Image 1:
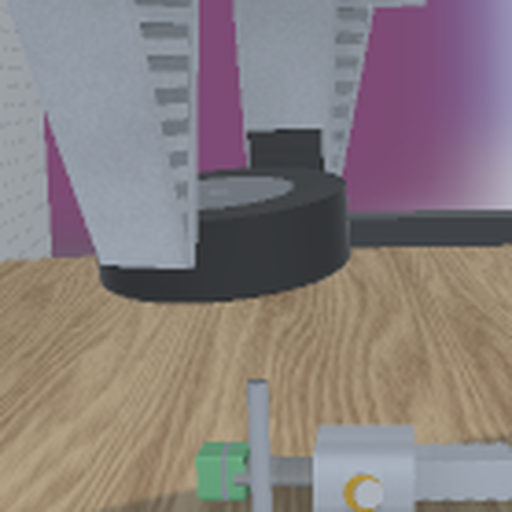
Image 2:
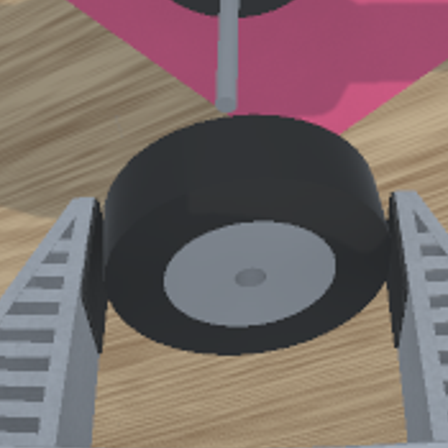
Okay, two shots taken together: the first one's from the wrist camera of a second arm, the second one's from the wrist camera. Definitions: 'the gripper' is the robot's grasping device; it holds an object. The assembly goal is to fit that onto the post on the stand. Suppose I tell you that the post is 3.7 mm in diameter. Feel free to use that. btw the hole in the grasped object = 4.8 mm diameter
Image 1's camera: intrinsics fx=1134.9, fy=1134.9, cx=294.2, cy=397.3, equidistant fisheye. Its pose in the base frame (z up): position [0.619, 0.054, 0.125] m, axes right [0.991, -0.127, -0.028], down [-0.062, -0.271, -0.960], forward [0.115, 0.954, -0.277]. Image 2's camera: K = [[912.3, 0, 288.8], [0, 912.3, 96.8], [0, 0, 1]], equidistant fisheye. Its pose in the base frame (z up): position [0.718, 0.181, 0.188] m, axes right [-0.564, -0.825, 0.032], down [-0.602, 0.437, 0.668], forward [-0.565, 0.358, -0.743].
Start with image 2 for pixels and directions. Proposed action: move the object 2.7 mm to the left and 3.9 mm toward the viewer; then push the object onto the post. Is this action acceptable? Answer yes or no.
No. Swing the object's tail end 7° to the left, pivoting on its leading end. Then make that move, and push it straight on.
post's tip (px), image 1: (257,381)
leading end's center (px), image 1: (225,267)
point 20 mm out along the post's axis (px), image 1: (253,268)
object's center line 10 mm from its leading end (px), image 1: (219,210)
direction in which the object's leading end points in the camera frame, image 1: [0.08, 0.93, 0.37]
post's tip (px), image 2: (226,105)
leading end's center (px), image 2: (240,211)
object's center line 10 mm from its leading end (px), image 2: (248,261)
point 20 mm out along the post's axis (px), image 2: (223,192)
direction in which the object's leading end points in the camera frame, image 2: [-0.15, -0.66, 0.73]
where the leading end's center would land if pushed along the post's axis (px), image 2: (241,122)
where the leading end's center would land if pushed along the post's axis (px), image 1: (230,382)

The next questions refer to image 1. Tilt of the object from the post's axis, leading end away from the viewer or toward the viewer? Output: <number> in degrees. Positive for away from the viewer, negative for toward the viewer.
6

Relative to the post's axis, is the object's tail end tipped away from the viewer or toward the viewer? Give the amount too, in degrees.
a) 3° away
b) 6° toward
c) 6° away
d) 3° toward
b
